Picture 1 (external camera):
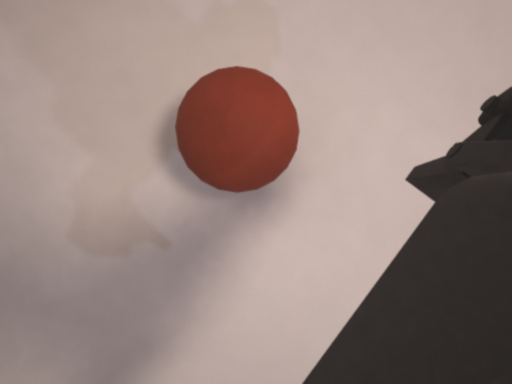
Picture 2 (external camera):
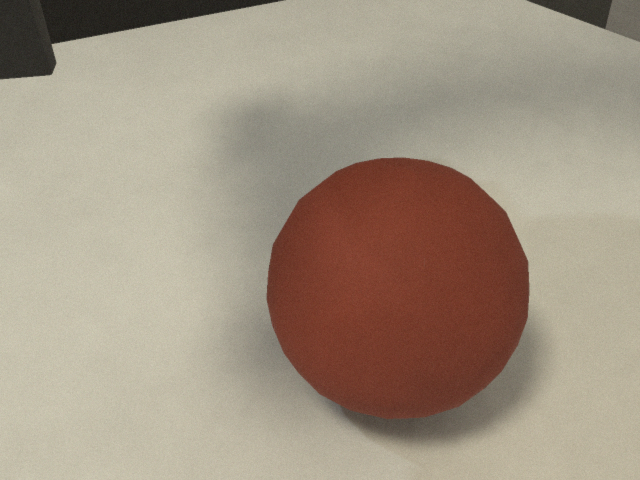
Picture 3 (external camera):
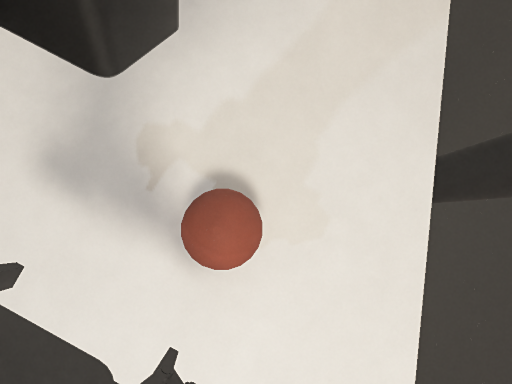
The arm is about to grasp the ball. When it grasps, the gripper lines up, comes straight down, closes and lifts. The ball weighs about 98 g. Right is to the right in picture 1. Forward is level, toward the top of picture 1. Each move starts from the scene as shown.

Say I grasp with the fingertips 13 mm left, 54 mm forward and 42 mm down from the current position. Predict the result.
The fingers miss it, and close on air.

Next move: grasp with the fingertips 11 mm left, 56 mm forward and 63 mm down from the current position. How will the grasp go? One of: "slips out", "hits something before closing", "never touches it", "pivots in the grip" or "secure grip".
slips out

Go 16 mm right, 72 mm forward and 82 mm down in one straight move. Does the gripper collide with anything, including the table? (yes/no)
no
